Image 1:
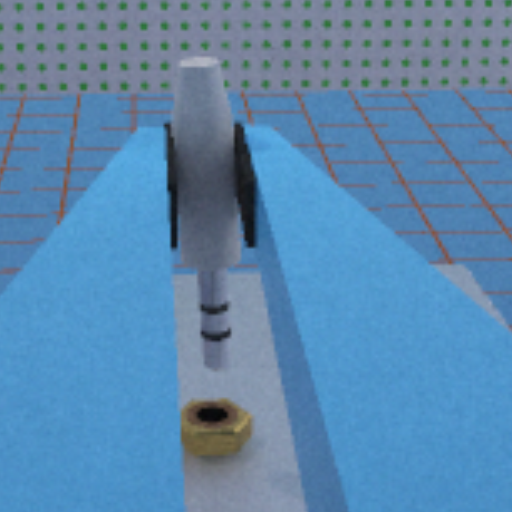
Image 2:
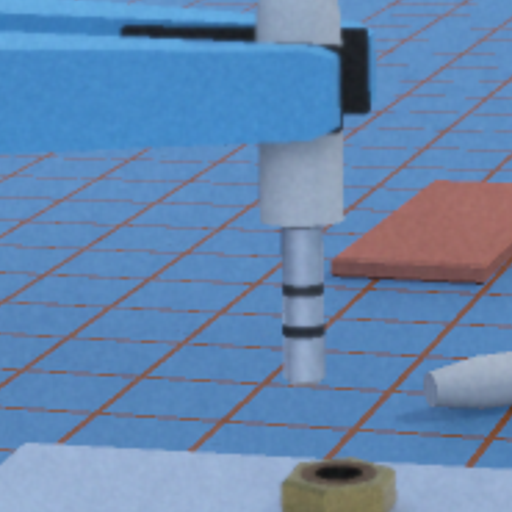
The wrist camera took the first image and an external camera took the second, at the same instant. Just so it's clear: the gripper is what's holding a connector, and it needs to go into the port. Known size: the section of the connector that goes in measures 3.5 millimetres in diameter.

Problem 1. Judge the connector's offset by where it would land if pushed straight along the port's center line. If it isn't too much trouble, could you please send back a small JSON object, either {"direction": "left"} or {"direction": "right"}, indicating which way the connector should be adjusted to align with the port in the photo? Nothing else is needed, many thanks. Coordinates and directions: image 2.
{"direction": "right"}
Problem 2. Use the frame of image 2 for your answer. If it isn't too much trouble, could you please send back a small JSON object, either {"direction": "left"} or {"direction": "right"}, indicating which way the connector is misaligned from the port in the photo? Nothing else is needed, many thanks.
{"direction": "left"}
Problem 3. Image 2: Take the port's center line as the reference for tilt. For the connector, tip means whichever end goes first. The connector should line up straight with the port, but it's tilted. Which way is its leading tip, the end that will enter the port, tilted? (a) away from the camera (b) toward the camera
b
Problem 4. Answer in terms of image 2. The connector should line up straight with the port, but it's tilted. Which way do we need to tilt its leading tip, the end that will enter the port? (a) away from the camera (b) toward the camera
a
